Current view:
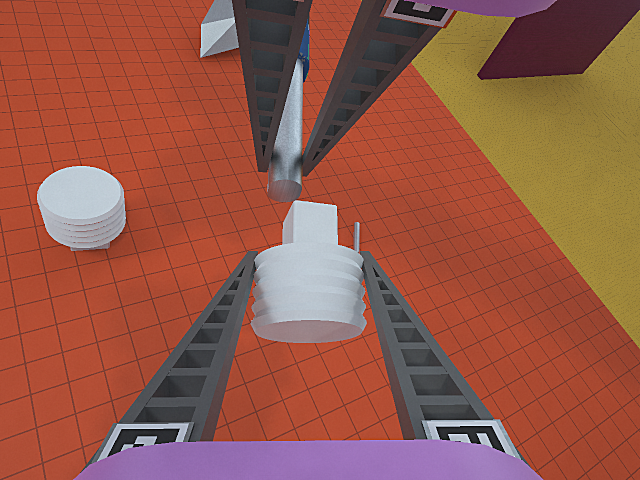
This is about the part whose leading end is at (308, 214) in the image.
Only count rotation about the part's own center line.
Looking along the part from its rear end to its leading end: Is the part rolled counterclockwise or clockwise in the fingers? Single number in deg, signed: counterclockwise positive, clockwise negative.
-14.6
